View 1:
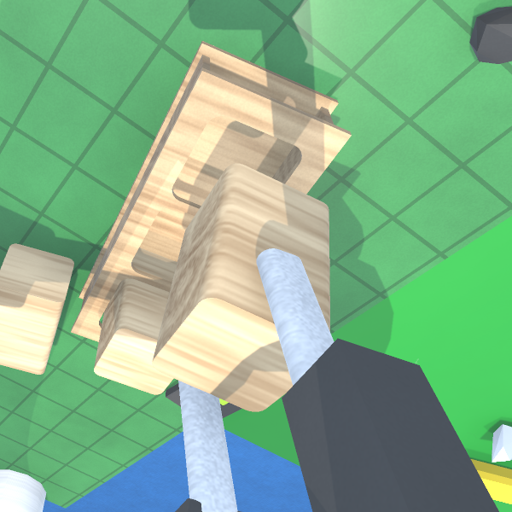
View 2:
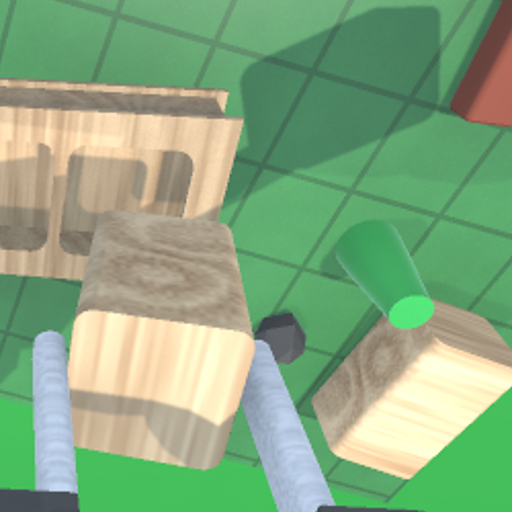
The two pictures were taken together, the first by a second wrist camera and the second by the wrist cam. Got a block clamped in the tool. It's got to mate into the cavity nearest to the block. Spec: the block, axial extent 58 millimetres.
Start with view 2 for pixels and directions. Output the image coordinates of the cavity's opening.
(123, 206)
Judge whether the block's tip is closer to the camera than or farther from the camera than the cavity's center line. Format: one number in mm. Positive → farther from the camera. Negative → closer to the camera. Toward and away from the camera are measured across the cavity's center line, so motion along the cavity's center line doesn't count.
2.8
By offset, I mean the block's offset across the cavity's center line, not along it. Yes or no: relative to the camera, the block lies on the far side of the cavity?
Yes
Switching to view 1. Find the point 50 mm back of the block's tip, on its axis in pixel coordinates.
(237, 338)
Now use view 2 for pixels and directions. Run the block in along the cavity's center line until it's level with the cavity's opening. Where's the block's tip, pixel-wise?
(143, 210)
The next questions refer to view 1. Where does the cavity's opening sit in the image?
(234, 174)
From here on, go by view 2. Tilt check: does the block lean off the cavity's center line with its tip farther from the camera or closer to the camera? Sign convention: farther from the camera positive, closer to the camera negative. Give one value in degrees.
7
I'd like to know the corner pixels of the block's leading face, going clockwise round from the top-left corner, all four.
(98, 207), (235, 223), (205, 339), (82, 321)
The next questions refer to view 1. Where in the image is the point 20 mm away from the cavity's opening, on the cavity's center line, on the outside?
(236, 203)
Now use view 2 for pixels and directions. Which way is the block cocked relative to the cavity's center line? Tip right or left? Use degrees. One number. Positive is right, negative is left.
5
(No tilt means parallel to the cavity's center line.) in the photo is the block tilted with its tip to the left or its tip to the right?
right
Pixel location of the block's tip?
(153, 275)
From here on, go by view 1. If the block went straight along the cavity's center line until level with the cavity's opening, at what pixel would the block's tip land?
(245, 161)
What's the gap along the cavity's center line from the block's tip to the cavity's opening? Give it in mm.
40.3 mm
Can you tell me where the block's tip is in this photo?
(252, 223)
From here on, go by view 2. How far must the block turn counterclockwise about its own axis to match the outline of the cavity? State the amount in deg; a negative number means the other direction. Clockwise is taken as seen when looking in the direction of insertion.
0
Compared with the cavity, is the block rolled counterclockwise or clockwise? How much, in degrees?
0°
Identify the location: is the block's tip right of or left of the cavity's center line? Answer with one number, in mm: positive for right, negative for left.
6.1
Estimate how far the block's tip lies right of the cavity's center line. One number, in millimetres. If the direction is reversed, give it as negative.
6.1
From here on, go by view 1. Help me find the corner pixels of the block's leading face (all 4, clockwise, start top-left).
(232, 158), (334, 207), (270, 278), (180, 237)
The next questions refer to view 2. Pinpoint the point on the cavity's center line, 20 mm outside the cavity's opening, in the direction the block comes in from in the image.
(126, 235)
